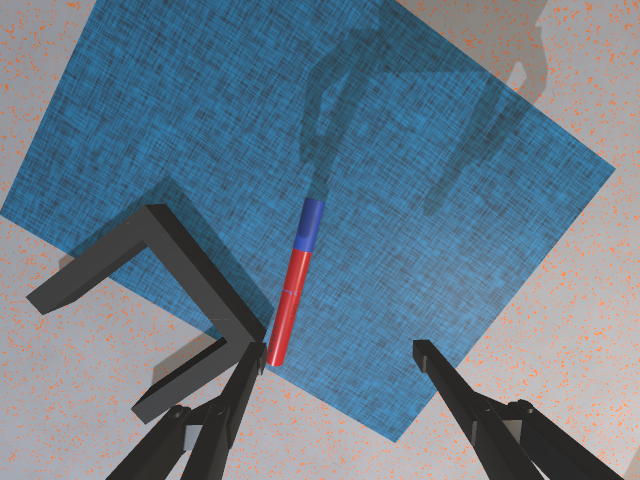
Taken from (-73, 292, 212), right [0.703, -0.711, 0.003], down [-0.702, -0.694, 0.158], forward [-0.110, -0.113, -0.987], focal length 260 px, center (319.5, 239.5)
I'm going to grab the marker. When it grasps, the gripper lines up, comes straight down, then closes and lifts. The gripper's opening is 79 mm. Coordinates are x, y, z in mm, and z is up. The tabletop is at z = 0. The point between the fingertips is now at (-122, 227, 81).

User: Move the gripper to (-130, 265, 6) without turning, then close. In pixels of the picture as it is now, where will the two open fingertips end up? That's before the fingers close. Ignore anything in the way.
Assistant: (244, 272) and (341, 271)

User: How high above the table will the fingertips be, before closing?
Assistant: 6 mm

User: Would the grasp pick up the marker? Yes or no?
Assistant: Yes
